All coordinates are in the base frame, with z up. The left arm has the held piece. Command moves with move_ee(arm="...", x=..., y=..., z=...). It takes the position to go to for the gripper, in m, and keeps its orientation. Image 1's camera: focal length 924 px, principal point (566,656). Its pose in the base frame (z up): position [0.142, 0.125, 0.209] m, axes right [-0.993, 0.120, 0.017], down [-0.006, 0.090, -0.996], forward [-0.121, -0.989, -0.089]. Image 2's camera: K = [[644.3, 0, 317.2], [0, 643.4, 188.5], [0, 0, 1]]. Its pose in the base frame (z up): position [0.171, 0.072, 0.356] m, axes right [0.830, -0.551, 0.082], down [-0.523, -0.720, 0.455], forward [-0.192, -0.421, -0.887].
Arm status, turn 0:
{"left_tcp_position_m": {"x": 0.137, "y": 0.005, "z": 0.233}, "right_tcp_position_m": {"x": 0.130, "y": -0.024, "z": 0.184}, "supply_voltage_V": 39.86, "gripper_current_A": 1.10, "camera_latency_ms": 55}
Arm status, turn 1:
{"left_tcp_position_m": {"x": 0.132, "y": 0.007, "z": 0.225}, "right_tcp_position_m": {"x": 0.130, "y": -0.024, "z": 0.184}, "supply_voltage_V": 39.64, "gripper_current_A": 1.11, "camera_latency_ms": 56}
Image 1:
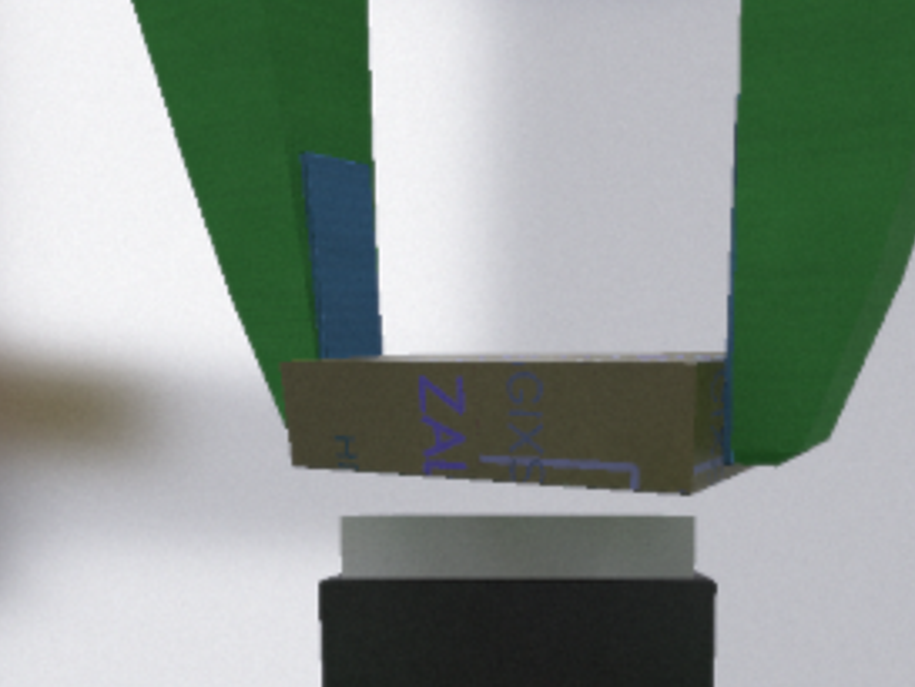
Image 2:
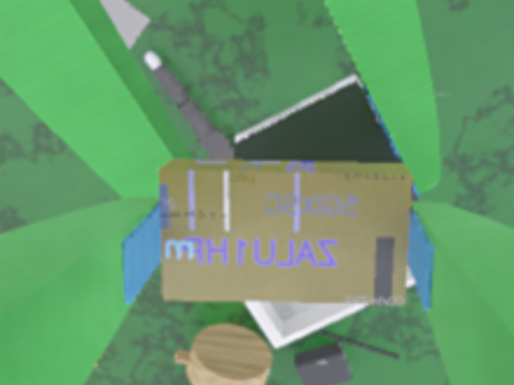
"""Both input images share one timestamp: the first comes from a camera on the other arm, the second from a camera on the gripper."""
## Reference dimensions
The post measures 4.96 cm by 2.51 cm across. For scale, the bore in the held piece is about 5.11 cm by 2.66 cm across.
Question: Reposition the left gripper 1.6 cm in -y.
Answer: move_ee(arm="left", x=0.132, y=-0.009, z=0.225)
